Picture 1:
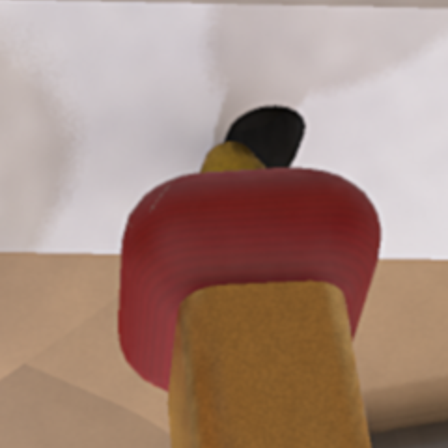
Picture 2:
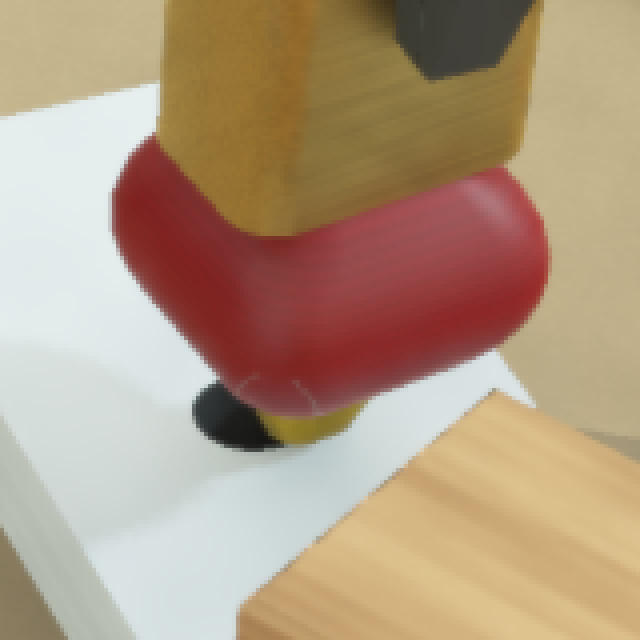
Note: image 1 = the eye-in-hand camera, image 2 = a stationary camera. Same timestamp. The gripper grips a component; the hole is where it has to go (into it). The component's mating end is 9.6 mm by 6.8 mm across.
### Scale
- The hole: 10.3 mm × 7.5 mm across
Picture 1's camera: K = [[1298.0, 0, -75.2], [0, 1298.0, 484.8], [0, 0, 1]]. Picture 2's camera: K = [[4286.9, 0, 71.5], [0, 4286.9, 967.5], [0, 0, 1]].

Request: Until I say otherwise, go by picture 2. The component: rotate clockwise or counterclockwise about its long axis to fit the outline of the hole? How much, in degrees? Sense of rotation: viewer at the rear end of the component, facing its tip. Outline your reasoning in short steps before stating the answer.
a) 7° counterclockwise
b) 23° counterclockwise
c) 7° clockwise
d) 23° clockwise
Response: Across its tip, its midline runs from x=269, y=433 to x=347, y=405
Matched to the hole, that would run from x=266, y=429 to x=350, y=408
So it's rolled about 7° counterclockwise
So: c

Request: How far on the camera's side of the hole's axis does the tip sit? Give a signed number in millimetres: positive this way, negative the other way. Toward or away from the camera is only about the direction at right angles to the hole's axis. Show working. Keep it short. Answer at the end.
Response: Picture 2: tip at x=308, y=419, hole at x=269, y=408
Picture 1: tip at x=226, y=164, hole at x=261, y=145
Let g be the gap along the axis, d the offset away from picture 2's camera, and s the offset to the right in picture 2
s ≈ 2.5 mm
In picture 2 it looks -0.5 mm out along the axis: 0.76 g + 0.65 d = -0.5
In picture 1 it looks -3.5 mm across the axis (right is positive): 0.66 d - 0.75 s = -3.5
Solving: g = 1.4 mm, d = -2.5 mm
So: 2.5

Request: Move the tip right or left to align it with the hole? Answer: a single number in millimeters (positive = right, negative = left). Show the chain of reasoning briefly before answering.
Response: Tip at x=308, y=419, hole at x=269, y=408
Gap along the axis ≈ 1.4 mm
Pushed straight in, it lands at x=307, y=436
Its miss has a component of 39.8 px right
Scale that way ≈ 15.68 px/mm
Offset = 39.8 / 15.68 = 2.5 mm
So: -2.5
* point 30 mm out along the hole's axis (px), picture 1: x=307, y=408
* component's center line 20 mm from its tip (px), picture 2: x=336, y=167
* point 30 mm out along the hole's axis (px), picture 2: x=302, y=17
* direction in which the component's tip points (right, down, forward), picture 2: [-0.04, 0.66, 0.75]
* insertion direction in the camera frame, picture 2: [-0.03, 0.67, 0.74]
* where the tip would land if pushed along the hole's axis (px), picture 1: x=224, y=153
